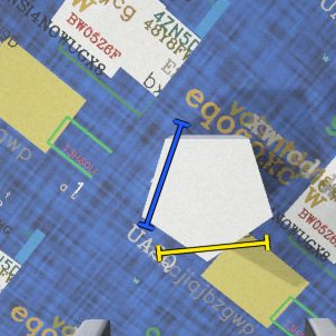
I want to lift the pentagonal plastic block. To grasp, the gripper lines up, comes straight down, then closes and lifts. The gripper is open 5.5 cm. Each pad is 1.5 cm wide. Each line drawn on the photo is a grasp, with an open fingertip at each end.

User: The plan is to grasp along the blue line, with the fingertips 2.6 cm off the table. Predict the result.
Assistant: It's held firmly, and lifts cleanly.
